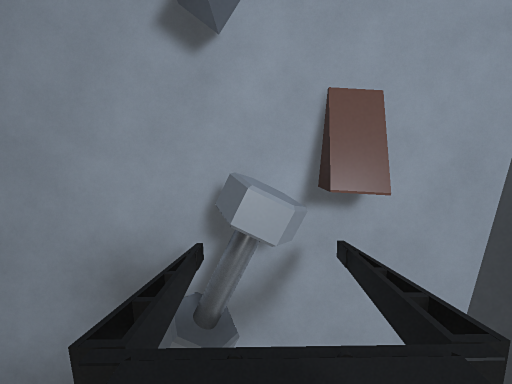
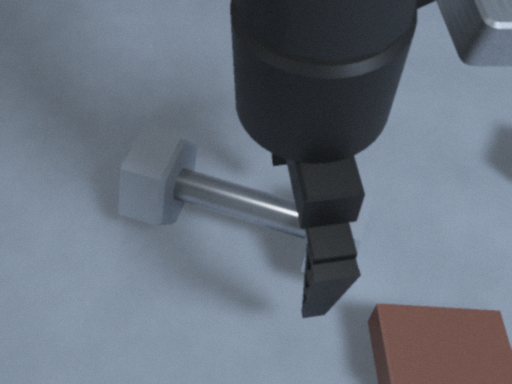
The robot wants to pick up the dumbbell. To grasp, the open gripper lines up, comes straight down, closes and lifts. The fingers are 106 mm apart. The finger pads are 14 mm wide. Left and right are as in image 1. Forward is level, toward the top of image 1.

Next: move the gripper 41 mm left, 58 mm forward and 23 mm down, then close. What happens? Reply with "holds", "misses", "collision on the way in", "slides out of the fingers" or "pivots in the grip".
slides out of the fingers

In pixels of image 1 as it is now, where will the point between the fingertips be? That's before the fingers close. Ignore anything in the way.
(221, 175)
